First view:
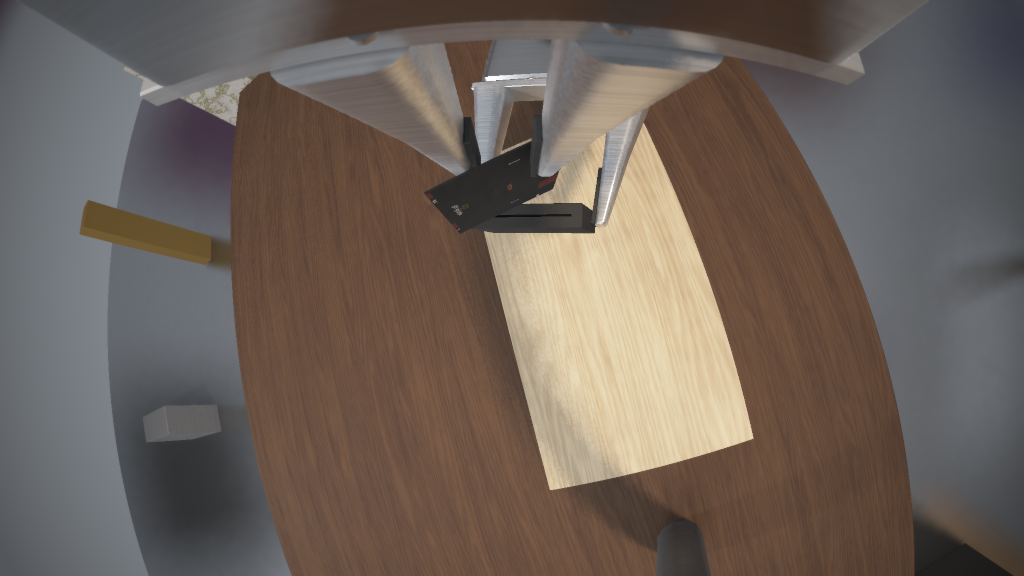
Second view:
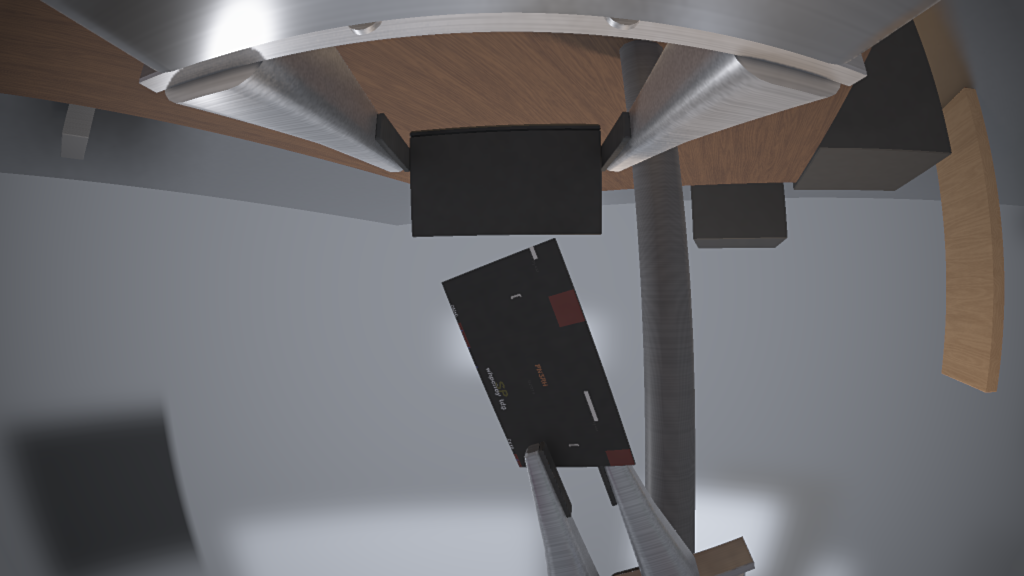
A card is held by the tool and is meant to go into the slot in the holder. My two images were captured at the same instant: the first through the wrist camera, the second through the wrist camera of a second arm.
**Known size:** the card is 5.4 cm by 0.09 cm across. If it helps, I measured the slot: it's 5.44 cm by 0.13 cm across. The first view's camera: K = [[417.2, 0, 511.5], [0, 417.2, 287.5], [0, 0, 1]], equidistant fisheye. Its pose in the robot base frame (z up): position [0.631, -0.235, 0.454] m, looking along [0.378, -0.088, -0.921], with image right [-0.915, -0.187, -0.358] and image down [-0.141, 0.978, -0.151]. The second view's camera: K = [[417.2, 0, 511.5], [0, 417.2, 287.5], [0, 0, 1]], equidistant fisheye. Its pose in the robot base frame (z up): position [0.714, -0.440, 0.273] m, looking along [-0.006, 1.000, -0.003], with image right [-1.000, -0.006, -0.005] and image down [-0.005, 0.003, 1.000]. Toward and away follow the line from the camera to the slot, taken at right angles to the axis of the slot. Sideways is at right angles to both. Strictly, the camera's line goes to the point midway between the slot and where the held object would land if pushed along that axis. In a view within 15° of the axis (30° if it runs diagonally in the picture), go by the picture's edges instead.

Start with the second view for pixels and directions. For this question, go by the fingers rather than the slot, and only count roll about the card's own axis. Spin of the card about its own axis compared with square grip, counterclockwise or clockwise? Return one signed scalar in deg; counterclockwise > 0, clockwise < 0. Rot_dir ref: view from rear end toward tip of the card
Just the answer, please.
25

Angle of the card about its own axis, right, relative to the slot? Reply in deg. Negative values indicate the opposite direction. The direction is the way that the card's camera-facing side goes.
-29

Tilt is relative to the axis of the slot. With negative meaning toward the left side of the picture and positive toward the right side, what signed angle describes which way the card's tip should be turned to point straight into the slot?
+20°

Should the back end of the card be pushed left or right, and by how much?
Left, 20°

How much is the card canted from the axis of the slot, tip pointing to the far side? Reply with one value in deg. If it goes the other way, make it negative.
8

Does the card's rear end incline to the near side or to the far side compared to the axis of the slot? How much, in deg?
near side, 8°

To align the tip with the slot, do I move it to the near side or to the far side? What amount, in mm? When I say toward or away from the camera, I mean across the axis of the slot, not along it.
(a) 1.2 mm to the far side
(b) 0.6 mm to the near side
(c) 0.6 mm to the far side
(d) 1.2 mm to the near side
a

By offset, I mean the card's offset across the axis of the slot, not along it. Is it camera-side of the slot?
Yes.
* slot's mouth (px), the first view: [522, 215]
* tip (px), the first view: [506, 210]
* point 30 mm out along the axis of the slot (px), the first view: [500, 208]
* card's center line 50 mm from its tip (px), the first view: [503, 185]
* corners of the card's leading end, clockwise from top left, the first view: [461, 231], [549, 188], [550, 190], [462, 232]
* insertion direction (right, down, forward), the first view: [0.37, -0.05, 0.93]
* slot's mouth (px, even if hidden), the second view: [506, 234]
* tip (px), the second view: [491, 262]
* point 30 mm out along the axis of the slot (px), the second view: [508, 316]
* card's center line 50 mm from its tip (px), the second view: [541, 389]
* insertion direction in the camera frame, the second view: [-0.02, -0.98, -0.20]
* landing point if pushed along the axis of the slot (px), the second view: [491, 234]
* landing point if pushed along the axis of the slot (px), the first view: [513, 212]

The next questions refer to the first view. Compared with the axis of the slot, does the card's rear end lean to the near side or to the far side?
near side
